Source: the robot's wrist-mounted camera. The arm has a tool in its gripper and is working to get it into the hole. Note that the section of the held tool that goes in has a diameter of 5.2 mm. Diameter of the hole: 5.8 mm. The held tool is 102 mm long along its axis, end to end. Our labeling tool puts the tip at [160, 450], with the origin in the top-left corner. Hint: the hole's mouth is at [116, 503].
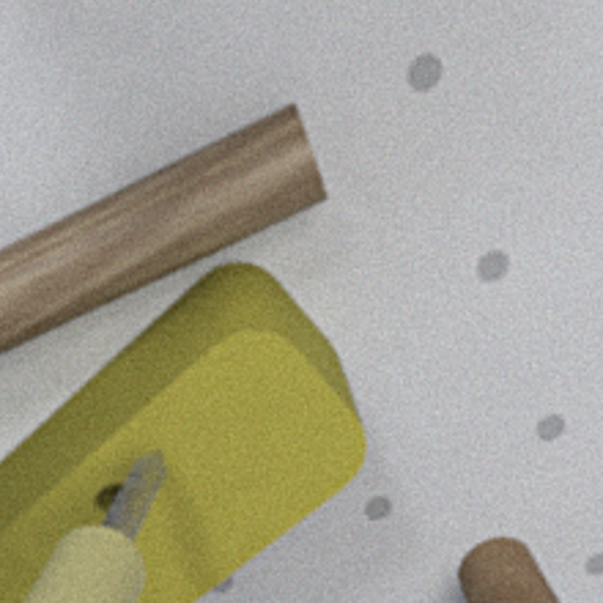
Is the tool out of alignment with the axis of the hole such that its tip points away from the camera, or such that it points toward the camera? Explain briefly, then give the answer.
Tip at [160, 450]
30 mm back along its center line: [116, 535]
If it were straight, that would be at [168, 550]
The difference has a component of 15.1 px toward the camera
At about 6.06 px/mm, that's 15.1 / 6.06 = 2.5 mm
Its back end leans asin(2.5 / 30) = 5° that way, so its tip points away from the camera
Final answer: away

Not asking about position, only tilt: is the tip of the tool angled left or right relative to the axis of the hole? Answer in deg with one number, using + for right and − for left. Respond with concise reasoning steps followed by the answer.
Tip at [160, 450]
30 mm back along its center line: [116, 535]
If it were straight, that would be at [168, 550]
The difference has a component of 51.3 px left
At about 6.99 px/mm, that's 51.3 / 6.99 = 7.3 mm
Its back end leans asin(7.3 / 30) = 14° that way, so its tip points right
Final answer: 14

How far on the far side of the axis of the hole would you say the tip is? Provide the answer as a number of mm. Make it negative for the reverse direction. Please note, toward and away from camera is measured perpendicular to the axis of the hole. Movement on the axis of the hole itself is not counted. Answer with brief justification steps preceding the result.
Tip at [160, 450], hole at [116, 503]
Gap along the axis ≈ 0.3 mm
Pushed straight in, it lands at [160, 450]
Its miss has a component of 50.4 px toward the camera
Scale that way ≈ 5.52 px/mm
Offset = 50.4 / 5.52 = 9.1 mm
Final answer: -9.1

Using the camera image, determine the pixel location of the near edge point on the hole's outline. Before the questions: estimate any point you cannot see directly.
[115, 488]

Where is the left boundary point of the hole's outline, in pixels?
[98, 505]

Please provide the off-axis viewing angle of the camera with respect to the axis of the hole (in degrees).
30°

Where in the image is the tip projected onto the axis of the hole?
[116, 504]
